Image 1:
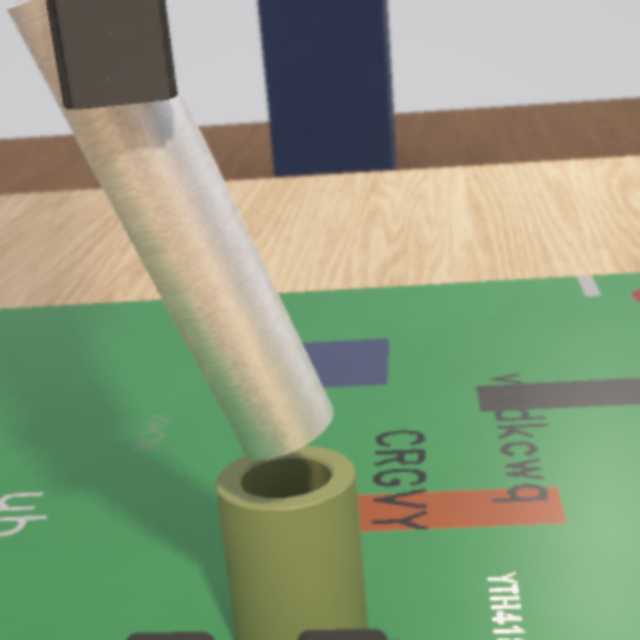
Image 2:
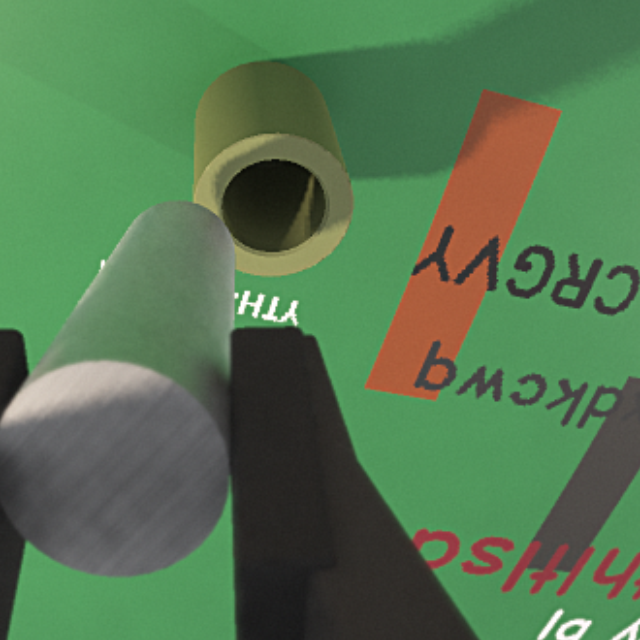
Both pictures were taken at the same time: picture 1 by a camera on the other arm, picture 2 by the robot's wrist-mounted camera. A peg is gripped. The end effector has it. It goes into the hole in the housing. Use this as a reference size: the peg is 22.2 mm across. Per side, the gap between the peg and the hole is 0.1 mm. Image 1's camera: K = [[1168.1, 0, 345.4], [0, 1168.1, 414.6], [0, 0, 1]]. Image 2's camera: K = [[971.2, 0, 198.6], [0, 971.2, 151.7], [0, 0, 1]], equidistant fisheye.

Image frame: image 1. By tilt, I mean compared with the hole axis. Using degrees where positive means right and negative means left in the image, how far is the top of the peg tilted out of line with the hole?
-19°
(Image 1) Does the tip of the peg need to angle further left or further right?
Further left
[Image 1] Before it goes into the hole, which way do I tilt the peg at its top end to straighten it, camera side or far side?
Far side
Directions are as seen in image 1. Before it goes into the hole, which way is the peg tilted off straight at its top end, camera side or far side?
Camera side
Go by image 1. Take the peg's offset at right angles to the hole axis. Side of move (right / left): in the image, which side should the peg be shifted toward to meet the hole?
Left
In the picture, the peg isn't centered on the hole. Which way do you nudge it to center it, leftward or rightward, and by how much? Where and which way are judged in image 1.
Leftward, 2 mm
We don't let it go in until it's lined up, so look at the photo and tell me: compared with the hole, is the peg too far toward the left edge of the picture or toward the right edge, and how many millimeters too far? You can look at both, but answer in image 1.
Toward the right edge, 2 mm
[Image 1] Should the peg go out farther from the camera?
Yes
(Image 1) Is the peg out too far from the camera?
No
